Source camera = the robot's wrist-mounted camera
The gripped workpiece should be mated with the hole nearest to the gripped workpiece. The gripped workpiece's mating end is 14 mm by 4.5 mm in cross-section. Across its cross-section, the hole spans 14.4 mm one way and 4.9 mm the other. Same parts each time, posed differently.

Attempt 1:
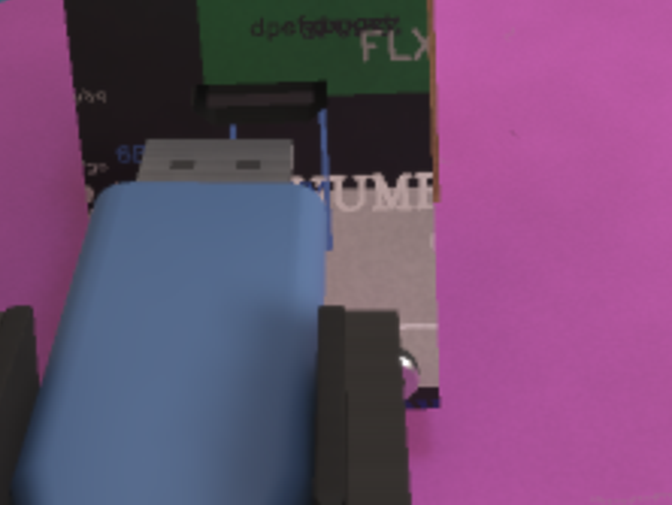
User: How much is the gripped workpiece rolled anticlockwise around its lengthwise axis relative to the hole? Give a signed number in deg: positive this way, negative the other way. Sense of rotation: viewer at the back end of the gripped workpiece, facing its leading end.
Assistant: -2
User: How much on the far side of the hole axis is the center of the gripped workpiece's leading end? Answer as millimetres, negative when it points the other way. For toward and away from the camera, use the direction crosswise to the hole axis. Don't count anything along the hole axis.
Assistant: -0.2

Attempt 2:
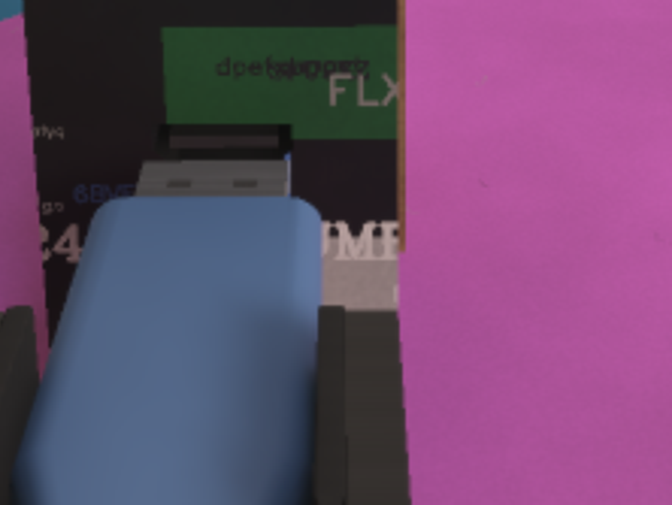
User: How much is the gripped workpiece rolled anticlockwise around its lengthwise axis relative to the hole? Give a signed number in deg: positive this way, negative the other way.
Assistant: 0
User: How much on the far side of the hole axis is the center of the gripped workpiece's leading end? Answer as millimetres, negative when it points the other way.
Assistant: 0.0

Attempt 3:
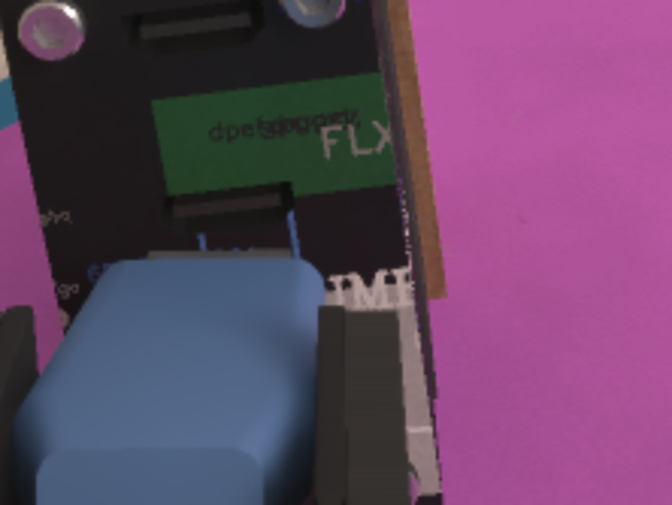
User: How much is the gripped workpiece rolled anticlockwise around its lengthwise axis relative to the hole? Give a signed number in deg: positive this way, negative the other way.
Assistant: -7
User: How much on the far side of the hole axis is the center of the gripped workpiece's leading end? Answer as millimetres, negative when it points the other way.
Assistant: 2.4

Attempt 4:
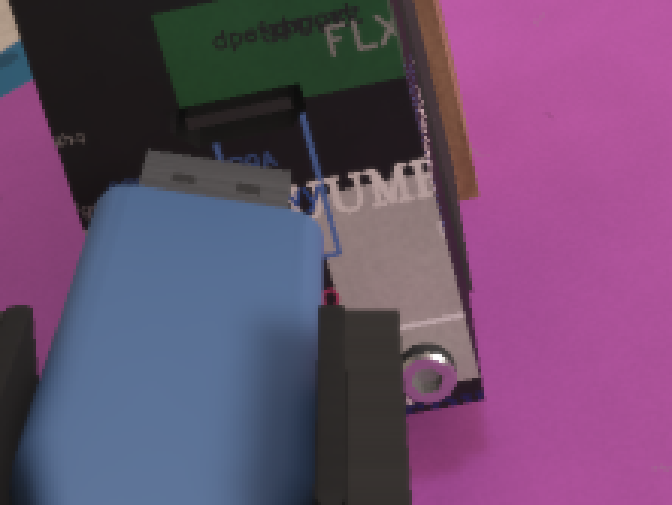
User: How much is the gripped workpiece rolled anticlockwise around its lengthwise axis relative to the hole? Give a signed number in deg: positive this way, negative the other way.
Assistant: -23
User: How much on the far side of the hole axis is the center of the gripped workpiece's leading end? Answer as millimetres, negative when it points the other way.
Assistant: 2.0

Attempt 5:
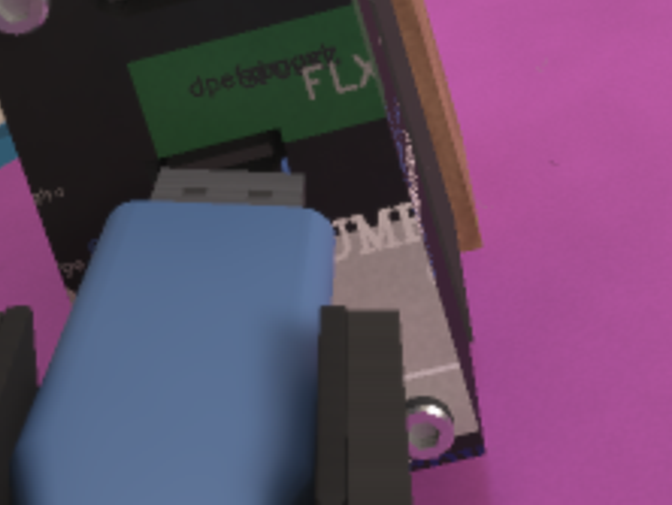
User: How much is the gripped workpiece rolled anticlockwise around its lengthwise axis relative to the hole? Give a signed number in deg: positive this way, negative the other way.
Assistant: -16
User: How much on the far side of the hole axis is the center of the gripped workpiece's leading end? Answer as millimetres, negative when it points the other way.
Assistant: -0.7

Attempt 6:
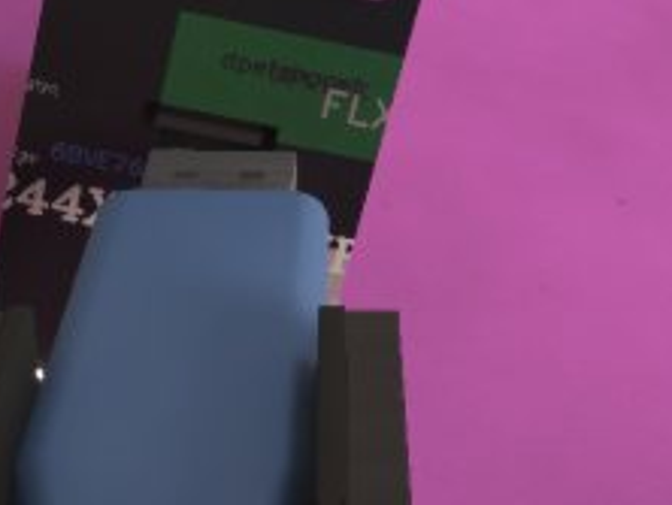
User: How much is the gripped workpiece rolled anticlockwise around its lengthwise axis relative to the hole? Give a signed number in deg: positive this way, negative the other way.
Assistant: 14
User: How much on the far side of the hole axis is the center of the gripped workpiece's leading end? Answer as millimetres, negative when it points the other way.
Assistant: -2.0

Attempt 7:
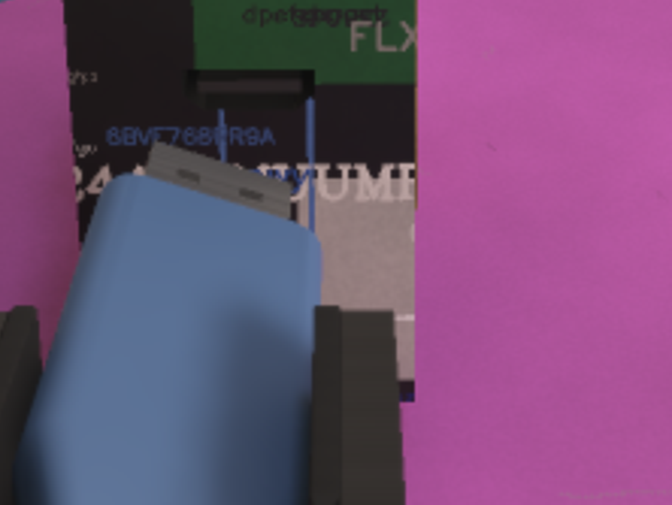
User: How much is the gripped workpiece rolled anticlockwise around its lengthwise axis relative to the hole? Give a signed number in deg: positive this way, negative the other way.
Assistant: -20
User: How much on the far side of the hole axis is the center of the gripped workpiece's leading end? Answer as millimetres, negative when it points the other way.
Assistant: 2.4

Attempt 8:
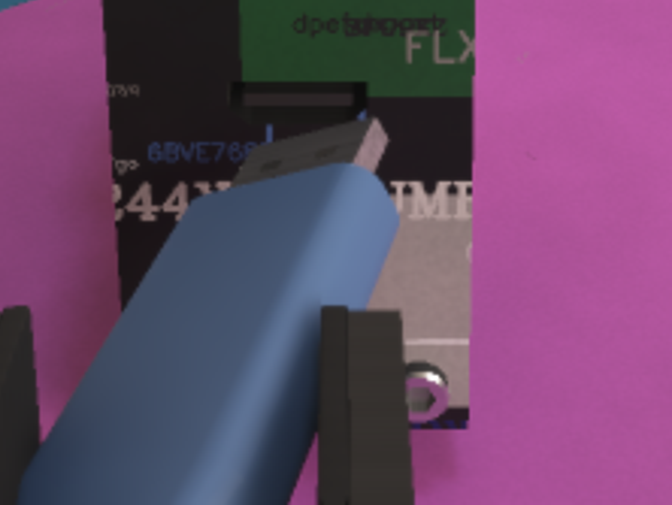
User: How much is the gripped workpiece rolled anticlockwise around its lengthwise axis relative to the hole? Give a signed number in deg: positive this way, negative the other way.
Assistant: 27
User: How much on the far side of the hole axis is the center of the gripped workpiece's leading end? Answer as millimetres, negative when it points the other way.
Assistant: -0.4
